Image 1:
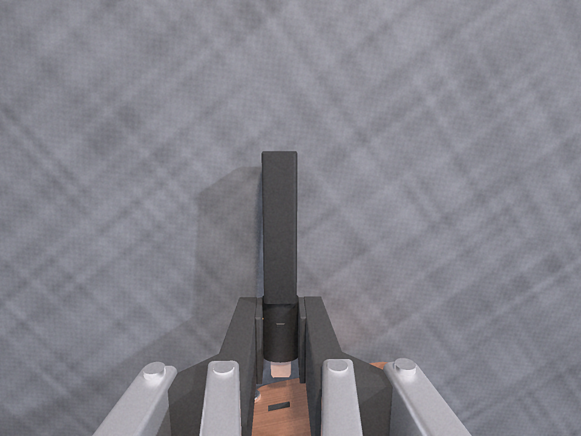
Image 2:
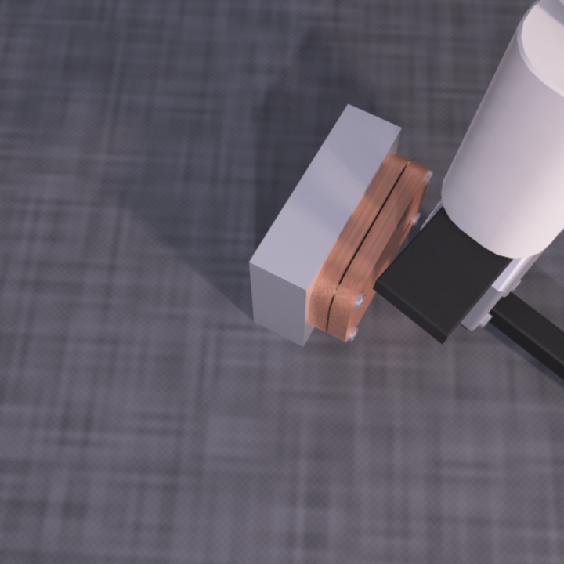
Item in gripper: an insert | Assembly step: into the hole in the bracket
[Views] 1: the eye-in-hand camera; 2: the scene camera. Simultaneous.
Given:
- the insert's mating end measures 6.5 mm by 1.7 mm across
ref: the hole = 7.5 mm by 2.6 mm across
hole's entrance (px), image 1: (279, 406)
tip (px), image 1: (280, 376)
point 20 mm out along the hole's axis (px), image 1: (265, 357)
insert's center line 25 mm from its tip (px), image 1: (280, 307)
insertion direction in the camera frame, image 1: [0.20, 0.93, 0.31]
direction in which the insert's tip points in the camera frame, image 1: [0.00, 0.97, 0.24]
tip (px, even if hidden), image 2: (427, 250)
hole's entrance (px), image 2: (406, 228)
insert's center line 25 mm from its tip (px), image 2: (485, 295)
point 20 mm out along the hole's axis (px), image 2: (459, 253)
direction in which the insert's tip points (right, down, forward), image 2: [-0.76, -0.62, 0.20]
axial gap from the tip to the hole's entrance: 9.7 mm
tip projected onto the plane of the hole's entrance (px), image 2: (401, 238)
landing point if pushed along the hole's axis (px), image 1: (286, 398)

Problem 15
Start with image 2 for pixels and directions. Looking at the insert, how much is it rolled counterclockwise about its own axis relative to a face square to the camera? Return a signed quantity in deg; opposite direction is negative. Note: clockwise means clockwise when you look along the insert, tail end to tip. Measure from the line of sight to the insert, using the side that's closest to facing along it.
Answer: -27

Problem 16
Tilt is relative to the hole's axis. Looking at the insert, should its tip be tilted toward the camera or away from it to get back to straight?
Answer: toward

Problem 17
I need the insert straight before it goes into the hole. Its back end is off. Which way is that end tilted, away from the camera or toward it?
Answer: Toward the camera.

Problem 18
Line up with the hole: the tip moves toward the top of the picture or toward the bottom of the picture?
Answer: up

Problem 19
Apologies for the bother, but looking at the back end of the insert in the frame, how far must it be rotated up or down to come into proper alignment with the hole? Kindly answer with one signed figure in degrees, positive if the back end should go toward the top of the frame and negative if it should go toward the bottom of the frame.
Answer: +12°
